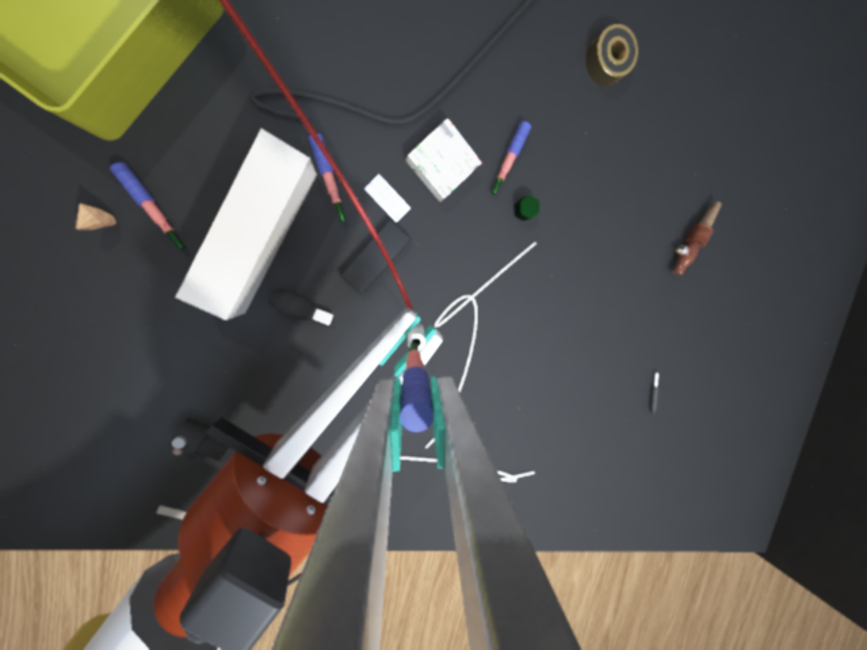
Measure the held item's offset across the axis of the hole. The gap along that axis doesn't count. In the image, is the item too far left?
Yes
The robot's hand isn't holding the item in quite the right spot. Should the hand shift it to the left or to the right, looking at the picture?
It should shift it to the right.
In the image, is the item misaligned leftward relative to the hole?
Yes
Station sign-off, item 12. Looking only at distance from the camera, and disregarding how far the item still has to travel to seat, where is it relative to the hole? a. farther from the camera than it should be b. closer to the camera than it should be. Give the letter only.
a
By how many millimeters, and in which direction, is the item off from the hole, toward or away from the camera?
2 mm away from the camera
